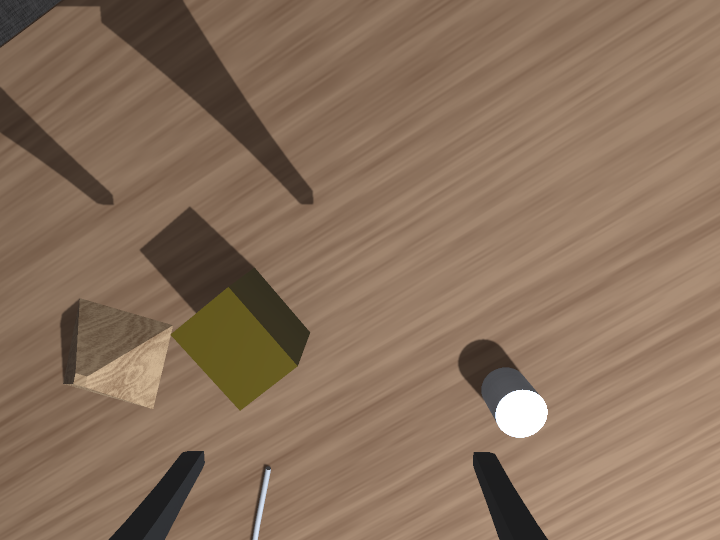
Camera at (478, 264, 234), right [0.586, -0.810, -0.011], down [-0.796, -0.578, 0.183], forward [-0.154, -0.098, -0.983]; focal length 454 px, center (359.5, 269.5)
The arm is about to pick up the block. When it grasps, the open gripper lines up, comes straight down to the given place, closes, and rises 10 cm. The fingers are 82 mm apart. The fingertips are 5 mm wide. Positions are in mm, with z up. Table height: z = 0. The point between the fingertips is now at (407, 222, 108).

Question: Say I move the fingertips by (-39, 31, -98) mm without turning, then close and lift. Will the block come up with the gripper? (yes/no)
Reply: no

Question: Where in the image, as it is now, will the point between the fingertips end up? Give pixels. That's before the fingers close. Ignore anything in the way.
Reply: (257, 369)

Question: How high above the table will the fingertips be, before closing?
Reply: 10 mm

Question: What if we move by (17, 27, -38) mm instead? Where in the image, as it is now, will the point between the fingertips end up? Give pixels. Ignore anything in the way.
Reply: (310, 327)

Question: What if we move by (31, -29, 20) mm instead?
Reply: (496, 475)

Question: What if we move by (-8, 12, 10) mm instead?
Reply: (286, 476)

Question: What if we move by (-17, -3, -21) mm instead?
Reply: (321, 462)

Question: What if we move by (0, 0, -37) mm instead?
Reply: (343, 402)

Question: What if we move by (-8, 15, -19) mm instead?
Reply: (292, 420)

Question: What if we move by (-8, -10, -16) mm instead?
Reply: (352, 462)
